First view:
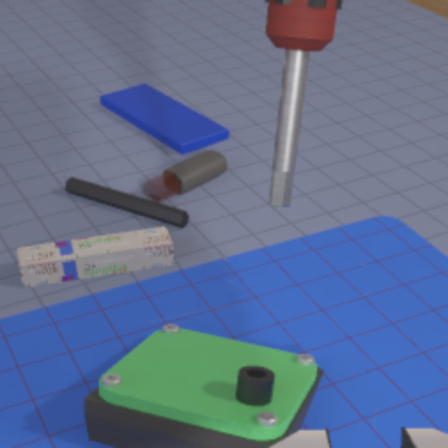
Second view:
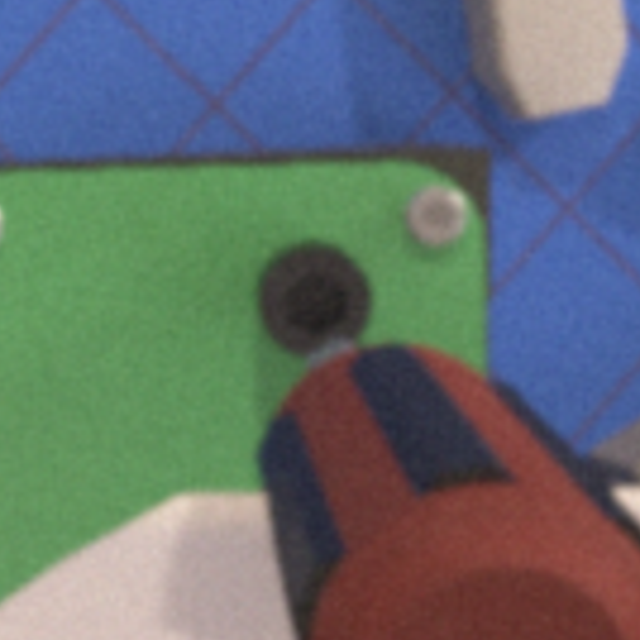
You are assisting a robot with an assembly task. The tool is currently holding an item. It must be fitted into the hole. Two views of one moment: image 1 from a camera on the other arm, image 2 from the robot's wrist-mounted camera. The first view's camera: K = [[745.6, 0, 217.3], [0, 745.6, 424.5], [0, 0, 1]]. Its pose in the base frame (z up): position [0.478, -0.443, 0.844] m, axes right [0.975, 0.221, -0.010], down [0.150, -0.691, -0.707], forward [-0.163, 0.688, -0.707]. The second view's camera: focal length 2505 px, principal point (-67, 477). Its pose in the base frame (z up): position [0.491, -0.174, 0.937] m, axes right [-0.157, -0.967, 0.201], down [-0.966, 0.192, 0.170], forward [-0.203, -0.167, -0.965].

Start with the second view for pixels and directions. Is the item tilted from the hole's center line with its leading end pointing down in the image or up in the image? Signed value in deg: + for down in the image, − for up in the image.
0
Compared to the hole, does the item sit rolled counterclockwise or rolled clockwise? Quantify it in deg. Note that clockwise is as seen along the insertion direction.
0°
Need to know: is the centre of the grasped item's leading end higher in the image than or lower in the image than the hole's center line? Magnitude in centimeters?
0.00 cm
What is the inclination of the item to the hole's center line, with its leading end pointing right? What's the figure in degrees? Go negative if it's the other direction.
0
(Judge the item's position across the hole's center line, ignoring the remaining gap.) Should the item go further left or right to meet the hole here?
right
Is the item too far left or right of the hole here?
left
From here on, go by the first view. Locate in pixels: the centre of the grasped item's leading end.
(279, 205)
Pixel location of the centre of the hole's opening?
(256, 373)
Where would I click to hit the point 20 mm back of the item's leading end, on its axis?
(287, 132)
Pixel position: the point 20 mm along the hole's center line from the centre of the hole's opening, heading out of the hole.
(263, 315)
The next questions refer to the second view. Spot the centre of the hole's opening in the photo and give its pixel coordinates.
(316, 303)
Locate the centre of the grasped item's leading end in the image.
(340, 375)
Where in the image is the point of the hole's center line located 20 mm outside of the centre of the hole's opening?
(329, 326)
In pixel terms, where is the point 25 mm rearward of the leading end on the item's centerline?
(366, 424)
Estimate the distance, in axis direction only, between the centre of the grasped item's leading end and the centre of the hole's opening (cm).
5.38
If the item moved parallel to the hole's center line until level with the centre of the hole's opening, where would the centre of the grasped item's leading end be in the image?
(302, 303)
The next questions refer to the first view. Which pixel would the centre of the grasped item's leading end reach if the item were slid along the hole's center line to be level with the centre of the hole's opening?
(257, 371)
